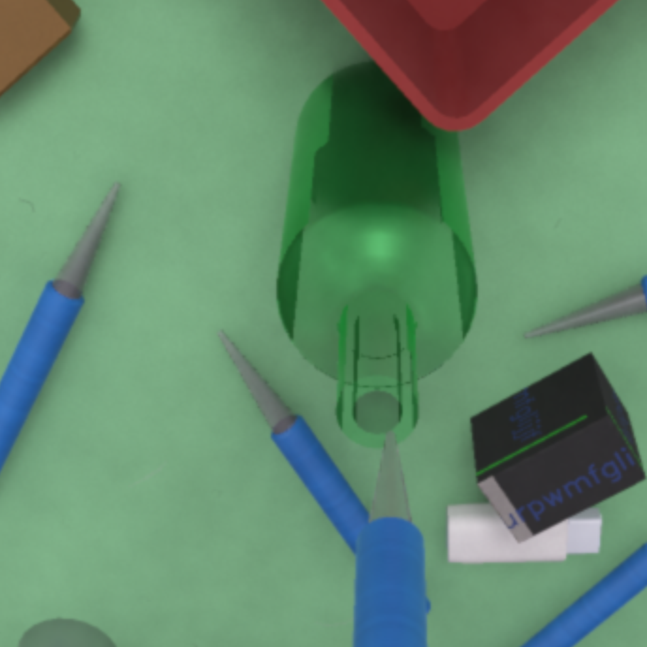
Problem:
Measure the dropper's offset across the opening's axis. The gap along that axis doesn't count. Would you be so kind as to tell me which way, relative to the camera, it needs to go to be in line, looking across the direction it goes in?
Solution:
Toward the camera
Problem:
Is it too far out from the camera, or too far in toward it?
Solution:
Too far out from the camera, 2.1 mm.
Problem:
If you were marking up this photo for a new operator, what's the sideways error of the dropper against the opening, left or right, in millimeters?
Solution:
Right, 2.2 mm
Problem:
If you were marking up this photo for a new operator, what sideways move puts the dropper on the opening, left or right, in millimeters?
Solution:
Left, 2.2 mm
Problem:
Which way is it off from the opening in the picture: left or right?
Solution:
Right
